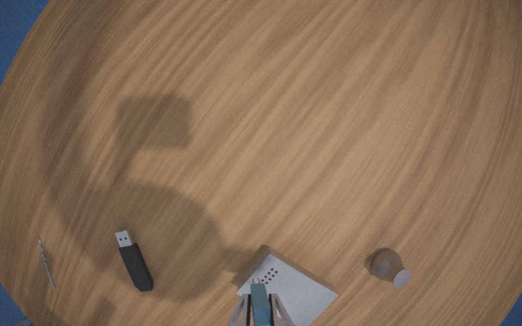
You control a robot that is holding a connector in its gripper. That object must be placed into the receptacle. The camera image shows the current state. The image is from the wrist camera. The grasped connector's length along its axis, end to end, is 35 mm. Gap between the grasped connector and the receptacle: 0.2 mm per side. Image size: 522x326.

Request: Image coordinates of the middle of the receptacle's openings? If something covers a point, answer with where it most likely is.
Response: (269, 276)
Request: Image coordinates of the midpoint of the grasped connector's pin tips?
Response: (256, 286)
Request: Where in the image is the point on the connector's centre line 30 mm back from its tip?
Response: (261, 314)
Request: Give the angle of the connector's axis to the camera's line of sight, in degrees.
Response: 31 degrees
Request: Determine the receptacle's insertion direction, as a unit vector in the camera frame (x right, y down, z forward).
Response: [-0.01, -0.02, 1.00]
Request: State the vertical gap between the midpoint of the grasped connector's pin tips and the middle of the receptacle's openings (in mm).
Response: 13.3 mm
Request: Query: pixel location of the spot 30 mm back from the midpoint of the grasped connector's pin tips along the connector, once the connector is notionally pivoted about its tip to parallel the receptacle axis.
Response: (255, 315)
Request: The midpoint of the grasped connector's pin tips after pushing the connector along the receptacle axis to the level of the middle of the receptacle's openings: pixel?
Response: (256, 276)
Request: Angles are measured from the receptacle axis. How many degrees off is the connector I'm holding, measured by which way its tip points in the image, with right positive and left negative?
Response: -5°
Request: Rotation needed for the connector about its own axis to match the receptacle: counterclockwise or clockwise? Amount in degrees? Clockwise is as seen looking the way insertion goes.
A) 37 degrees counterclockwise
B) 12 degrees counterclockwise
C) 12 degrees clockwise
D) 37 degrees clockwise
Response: D
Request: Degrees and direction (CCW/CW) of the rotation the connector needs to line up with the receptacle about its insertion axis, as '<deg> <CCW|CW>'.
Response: 37 CW
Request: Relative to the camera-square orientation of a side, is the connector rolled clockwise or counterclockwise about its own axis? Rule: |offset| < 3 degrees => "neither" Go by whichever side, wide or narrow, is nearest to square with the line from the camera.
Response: clockwise
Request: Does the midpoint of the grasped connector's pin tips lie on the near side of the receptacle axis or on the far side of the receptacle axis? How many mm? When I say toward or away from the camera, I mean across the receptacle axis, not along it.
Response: near side, 0.7 mm
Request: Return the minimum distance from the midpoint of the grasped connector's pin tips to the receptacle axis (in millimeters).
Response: 8.8 mm
